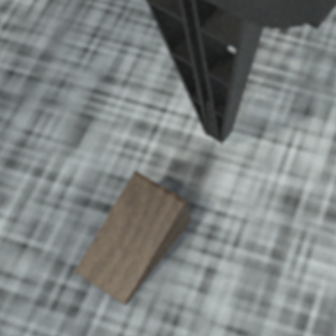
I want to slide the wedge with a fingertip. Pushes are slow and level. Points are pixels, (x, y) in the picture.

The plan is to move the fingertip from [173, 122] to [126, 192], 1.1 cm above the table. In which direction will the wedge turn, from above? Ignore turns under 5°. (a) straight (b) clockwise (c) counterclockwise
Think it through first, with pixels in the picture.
In the picture, it goes mostly down.
The center of mass is at [140, 229].
The push's line passes left of the center of mass.
Pushing down, left of the center of mass, turns it counterclockwise.
Answer: c
